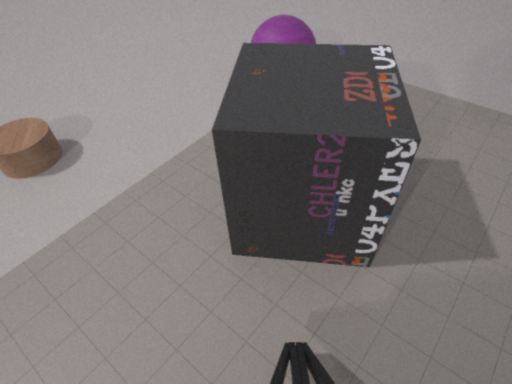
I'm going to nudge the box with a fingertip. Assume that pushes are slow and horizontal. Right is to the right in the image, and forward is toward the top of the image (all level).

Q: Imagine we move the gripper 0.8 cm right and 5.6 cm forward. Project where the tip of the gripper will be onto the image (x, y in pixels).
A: [302, 228]

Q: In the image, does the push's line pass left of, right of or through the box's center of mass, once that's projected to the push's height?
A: Through it

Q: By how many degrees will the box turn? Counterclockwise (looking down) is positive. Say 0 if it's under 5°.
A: 0
